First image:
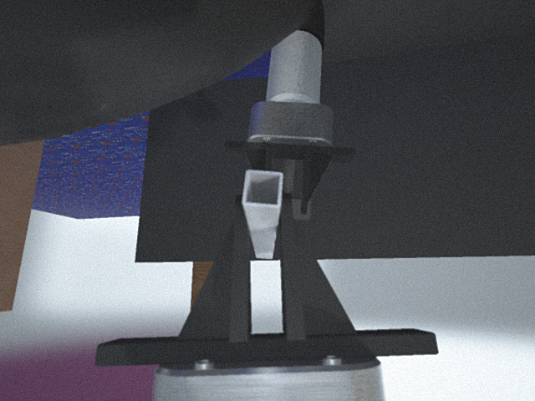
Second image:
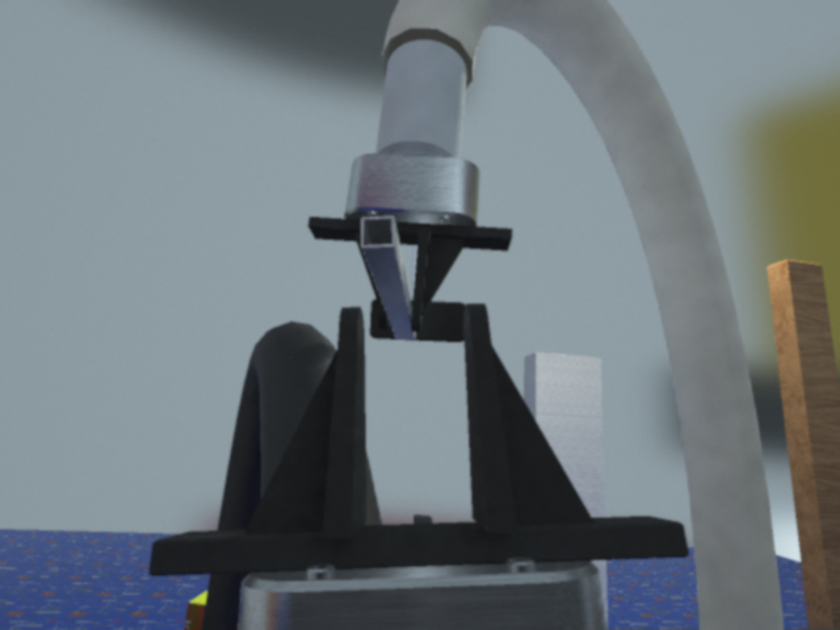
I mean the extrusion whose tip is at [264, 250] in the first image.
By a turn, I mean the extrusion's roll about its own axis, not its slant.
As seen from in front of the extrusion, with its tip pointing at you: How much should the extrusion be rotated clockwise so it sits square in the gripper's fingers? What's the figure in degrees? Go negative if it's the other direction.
7

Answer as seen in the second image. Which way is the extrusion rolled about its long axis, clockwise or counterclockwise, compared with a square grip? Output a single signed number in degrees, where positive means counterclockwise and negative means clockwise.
7

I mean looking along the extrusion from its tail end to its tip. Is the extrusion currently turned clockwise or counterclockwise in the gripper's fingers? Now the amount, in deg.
7° clockwise

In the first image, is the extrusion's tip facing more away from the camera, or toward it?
Away

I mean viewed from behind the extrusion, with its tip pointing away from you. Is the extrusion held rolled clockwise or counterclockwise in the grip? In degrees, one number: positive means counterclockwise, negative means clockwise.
-7
